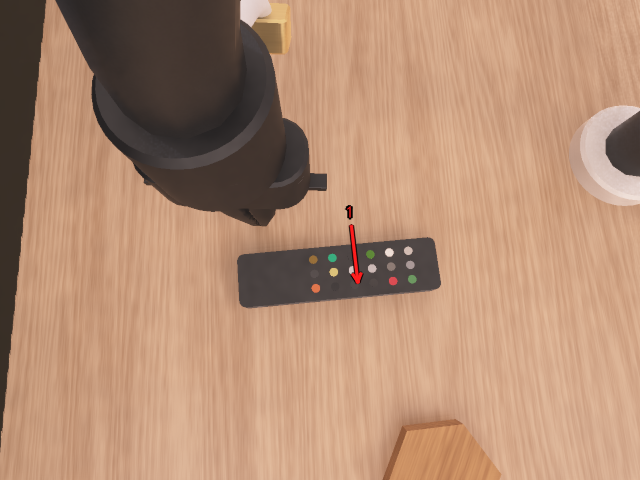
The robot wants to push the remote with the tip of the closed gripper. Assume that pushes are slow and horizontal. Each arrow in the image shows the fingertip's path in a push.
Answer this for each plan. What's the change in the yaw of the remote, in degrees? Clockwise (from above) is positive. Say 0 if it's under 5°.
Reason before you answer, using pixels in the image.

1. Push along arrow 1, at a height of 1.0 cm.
Center of mass: (338, 273)
Path: (351, 226) to (357, 282)
Looking along the push, its line passes 1.6 cm left of the center of mass.
Pushing on the left turns it clockwise.
Answer: 22
